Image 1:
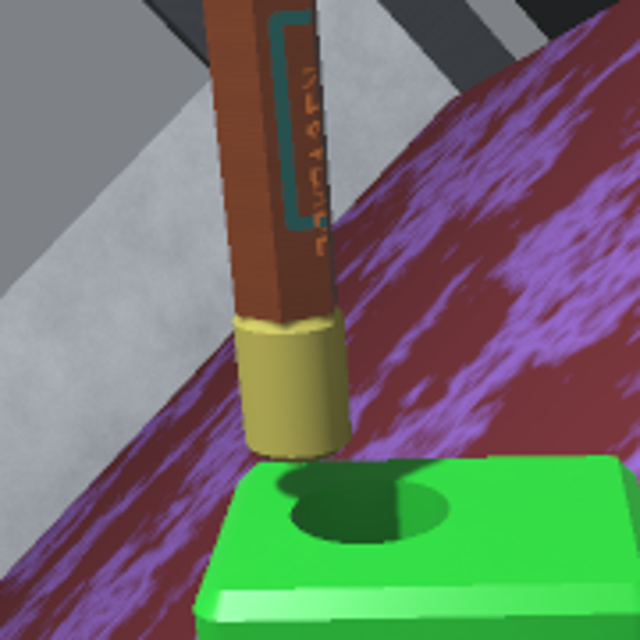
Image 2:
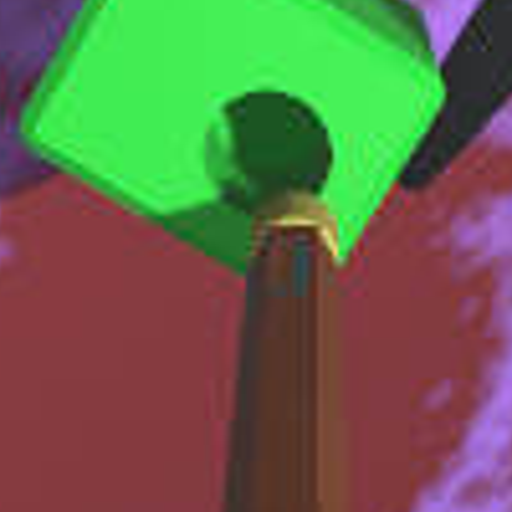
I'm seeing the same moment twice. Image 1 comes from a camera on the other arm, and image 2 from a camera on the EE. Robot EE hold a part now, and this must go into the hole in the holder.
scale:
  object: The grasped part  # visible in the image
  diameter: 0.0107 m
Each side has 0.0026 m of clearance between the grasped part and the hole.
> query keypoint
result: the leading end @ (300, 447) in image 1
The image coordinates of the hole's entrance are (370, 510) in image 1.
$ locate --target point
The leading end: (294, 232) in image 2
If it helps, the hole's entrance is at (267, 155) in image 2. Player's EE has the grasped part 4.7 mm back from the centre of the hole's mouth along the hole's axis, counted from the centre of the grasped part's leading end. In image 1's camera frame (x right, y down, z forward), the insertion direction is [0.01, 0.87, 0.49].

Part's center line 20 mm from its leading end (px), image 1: (282, 250)
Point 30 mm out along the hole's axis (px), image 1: (350, 206)
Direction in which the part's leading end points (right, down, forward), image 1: [0.01, 0.87, 0.49]
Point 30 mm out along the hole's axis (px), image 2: (262, 216)
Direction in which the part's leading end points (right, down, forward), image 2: [-0.04, -0.44, 0.90]
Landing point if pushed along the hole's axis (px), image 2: (295, 222)
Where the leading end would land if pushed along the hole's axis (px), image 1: (303, 490)
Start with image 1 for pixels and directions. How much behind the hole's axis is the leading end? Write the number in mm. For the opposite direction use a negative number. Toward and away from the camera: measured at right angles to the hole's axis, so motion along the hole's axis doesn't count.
6.2
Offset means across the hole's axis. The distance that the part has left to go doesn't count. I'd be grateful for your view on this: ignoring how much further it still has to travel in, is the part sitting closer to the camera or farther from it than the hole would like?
farther
